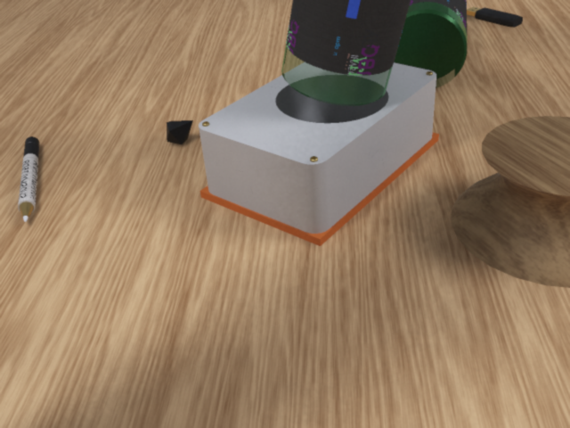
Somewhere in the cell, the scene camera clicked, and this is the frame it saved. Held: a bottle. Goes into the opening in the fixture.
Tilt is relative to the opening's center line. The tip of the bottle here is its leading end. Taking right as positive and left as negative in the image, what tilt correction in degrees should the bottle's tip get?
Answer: 13°
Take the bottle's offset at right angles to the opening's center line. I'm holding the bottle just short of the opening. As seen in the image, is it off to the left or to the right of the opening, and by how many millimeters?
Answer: To the right, 1.2 mm
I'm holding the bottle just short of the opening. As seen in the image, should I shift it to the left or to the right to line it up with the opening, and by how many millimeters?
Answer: To the left, 1.2 mm
